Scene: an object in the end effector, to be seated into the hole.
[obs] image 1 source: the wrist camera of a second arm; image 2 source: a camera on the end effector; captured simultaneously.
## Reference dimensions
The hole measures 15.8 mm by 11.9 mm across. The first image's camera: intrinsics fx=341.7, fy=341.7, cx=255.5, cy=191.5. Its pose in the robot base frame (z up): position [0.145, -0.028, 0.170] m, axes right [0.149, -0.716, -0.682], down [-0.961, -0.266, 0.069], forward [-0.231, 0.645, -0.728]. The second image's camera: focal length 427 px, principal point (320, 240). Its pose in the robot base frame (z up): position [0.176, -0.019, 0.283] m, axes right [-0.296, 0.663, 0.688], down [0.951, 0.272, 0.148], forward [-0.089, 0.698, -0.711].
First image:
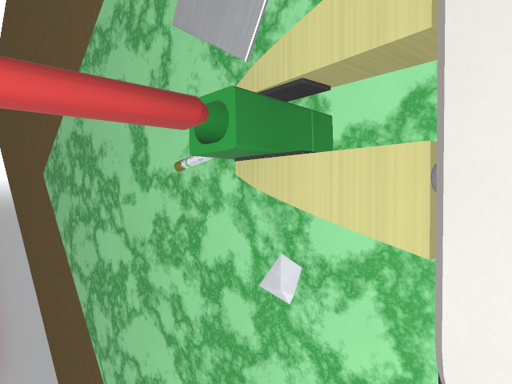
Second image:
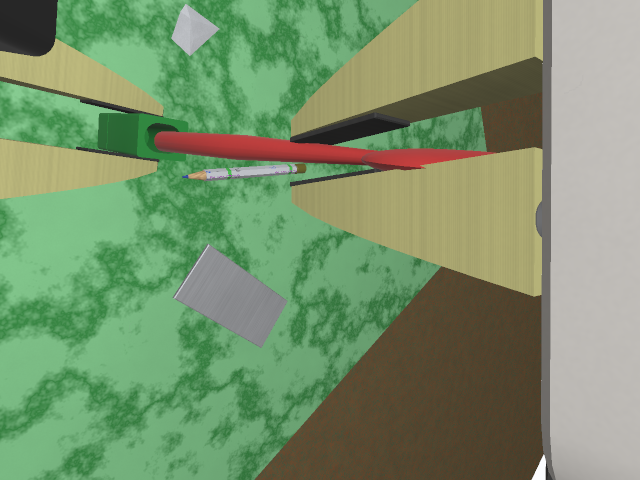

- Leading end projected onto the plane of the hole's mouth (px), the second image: (158, 140)
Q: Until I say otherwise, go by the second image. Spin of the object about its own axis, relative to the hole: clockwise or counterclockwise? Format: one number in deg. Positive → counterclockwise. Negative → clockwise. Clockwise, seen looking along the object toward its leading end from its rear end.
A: 8
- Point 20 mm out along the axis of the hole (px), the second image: (185, 141)
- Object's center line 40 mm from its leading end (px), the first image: (28, 87)
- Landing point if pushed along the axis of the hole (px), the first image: (215, 118)
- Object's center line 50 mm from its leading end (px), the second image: (235, 146)
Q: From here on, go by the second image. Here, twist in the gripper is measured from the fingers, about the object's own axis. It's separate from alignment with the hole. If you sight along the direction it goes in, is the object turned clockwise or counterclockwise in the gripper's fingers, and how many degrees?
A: Counterclockwise, 8 degrees
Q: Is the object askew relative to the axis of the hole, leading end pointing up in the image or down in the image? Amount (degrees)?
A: Down, 1°
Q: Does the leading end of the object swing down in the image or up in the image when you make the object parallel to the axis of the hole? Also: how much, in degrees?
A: Up, 1°
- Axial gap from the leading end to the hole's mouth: 4.9 mm
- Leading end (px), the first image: (201, 115)
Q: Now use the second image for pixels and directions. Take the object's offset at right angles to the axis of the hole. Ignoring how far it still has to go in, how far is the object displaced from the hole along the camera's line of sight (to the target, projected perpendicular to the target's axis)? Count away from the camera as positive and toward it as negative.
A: -2.1 mm
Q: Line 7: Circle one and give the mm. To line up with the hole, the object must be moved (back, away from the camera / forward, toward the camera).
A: Back, away from the camera, 2.1 mm
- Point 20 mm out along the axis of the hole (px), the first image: (146, 111)
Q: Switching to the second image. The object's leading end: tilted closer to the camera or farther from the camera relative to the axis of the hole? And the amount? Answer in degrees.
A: Closer, 3°
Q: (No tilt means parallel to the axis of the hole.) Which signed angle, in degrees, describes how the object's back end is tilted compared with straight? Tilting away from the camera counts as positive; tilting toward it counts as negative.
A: +3°
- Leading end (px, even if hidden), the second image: (163, 141)
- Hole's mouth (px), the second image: (163, 138)
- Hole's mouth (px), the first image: (210, 122)
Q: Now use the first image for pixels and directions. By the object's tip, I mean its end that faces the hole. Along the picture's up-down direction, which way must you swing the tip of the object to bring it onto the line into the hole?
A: Downward
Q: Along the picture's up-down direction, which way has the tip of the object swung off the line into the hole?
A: Upward
